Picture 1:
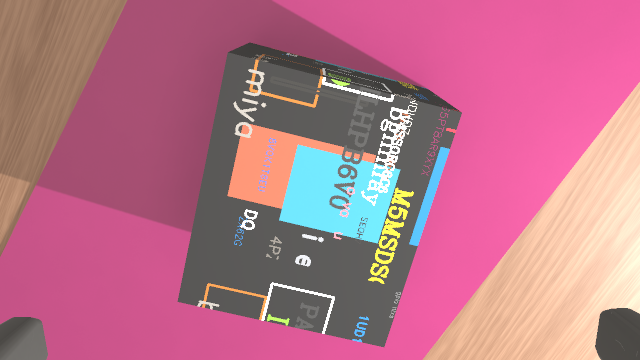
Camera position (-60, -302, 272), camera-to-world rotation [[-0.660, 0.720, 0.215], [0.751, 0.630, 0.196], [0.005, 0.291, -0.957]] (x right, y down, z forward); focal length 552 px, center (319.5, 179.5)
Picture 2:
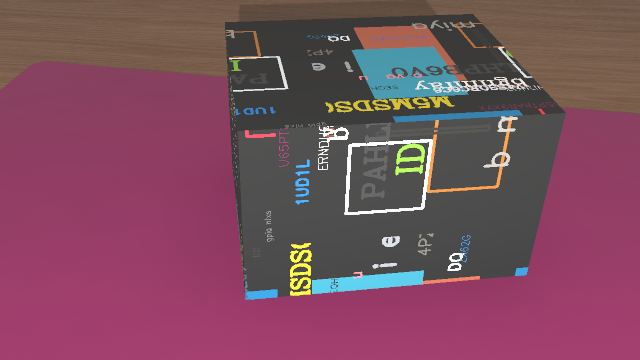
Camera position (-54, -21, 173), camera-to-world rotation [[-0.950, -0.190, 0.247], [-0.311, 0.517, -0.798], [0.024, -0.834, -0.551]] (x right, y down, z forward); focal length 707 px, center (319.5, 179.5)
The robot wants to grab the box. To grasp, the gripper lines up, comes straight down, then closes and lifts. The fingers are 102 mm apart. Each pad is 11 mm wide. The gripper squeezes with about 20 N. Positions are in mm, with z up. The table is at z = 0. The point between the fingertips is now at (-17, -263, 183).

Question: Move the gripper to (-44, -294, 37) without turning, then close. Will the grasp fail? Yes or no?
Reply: Yes

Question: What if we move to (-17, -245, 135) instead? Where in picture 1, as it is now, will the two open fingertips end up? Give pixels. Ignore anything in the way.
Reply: (184, 277) and (555, 271)

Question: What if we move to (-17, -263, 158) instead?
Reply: (96, 276) and (544, 270)
